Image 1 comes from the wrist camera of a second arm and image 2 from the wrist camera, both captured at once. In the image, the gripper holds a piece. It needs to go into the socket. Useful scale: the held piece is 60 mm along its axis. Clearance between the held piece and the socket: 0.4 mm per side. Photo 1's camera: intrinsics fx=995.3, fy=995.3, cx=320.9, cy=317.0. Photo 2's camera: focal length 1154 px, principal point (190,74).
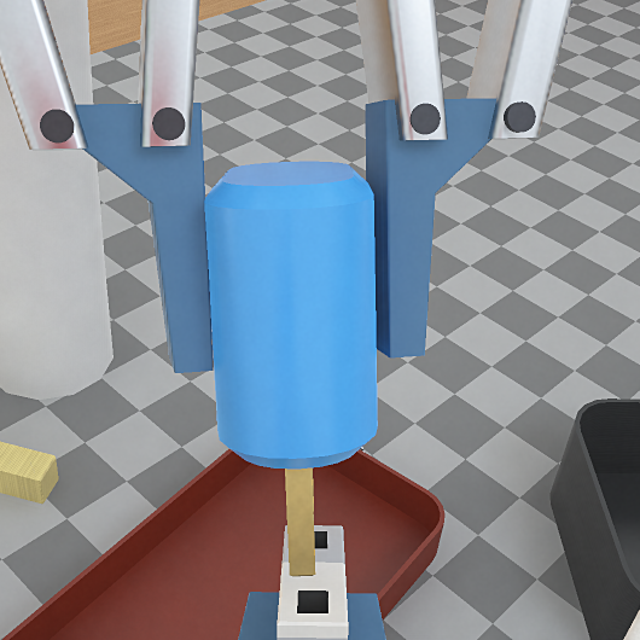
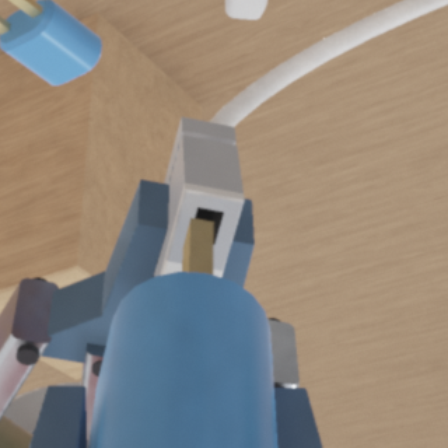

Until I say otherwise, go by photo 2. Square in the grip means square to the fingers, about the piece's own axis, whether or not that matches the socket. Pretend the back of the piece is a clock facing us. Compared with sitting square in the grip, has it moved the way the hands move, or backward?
It has moved the way the hands move, 11.5°.

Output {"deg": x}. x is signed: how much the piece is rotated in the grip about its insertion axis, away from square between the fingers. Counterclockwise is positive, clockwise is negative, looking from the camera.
{"deg": -11.5}

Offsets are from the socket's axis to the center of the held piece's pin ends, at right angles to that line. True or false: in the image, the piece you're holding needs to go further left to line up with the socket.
False

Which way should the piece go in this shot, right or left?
It should go right.

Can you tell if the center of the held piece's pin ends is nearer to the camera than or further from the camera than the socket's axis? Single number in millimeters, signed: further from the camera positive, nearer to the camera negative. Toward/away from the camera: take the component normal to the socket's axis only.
-2.3

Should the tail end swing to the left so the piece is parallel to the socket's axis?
No

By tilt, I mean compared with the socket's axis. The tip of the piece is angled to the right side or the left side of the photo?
It is angled to the right side.

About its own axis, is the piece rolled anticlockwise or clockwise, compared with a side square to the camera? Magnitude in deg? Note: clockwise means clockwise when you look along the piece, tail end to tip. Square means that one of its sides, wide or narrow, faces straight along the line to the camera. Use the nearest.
10.2 degrees clockwise

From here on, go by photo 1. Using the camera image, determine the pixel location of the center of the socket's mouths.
(313,568)

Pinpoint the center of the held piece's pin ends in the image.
(302,535)

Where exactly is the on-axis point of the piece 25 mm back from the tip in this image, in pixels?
(297,393)

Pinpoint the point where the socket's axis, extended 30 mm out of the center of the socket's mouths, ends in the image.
(316,396)

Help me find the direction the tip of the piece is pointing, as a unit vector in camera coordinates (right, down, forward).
[0.03, 0.97, 0.25]

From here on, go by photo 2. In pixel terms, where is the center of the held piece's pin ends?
(184,284)

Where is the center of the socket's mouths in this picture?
(191,276)

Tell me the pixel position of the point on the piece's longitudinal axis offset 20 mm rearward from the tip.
(181,361)

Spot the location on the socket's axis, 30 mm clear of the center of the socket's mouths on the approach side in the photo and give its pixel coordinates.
(198,390)

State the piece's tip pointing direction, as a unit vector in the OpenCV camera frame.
[0.02, -0.45, 0.89]

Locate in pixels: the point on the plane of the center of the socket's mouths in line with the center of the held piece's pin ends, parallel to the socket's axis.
(183,266)

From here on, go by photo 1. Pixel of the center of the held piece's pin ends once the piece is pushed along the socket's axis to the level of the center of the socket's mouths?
(302,563)

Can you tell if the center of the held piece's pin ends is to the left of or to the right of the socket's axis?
Left

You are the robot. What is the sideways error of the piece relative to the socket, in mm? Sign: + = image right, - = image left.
-1.9 mm

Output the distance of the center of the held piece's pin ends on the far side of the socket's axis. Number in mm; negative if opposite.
+1.9
